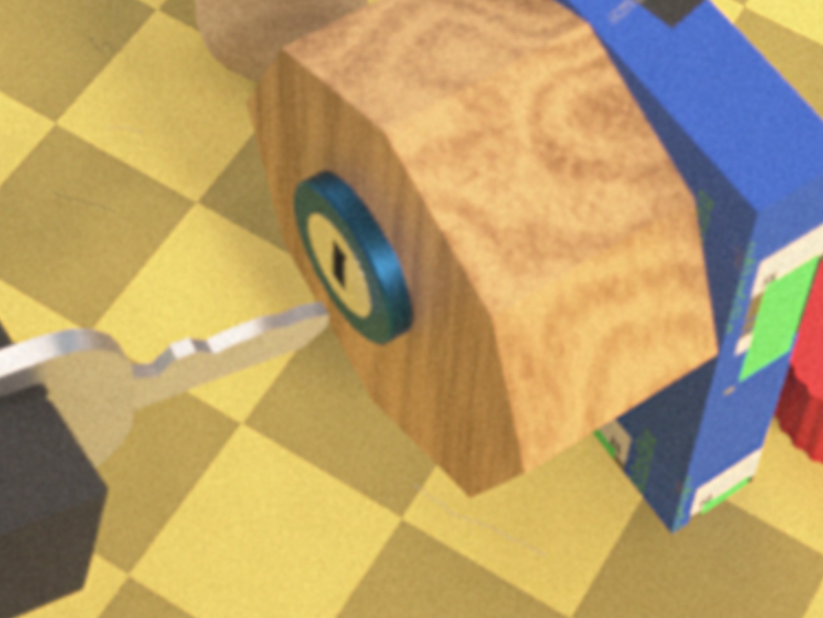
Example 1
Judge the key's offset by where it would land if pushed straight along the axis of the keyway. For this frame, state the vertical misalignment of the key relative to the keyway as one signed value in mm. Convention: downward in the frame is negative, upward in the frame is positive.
-4 mm

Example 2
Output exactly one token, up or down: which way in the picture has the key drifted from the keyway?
down

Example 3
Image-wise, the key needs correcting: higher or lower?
Higher

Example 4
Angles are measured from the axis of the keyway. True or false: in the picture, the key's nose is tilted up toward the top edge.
False

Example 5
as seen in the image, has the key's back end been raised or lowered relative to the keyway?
it's been raised.

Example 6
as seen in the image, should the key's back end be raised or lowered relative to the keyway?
it should be lowered.

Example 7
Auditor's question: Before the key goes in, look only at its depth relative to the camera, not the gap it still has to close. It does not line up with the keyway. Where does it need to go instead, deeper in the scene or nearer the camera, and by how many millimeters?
Nearer the camera, 4 mm
